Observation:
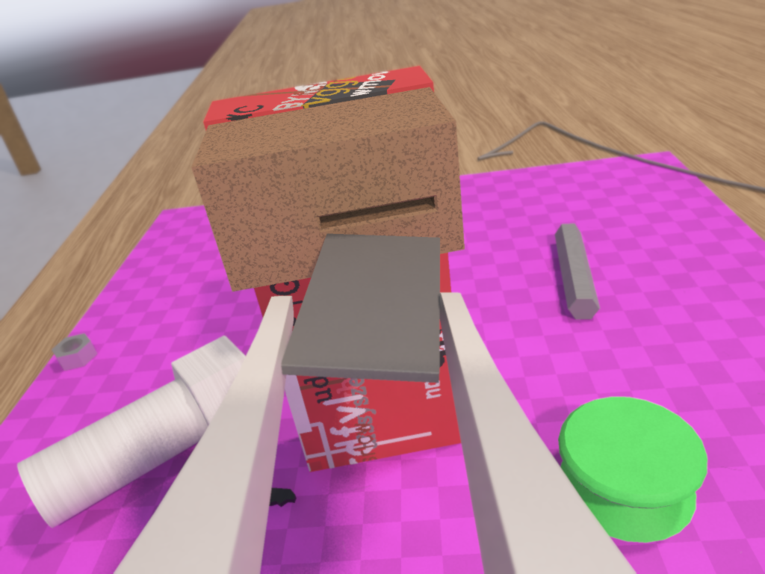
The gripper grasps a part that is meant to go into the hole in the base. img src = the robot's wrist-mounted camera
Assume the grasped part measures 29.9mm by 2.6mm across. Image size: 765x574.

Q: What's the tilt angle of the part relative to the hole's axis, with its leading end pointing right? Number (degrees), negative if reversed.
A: +12

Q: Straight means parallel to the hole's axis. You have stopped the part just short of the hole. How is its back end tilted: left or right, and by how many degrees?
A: Left, 12°

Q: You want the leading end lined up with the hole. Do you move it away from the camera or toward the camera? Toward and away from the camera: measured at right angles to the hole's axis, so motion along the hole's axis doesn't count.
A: Toward

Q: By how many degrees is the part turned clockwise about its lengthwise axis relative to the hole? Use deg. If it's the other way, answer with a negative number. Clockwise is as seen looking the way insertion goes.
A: +8
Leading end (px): [383, 239]
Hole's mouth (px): [377, 213]
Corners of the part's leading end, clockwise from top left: [327, 233], [440, 237], [439, 245], [327, 241]
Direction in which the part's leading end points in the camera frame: [0.08, -0.53, 0.84]
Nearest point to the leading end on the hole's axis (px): [379, 219]
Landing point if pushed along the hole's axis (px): [381, 234]
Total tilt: 12 deg
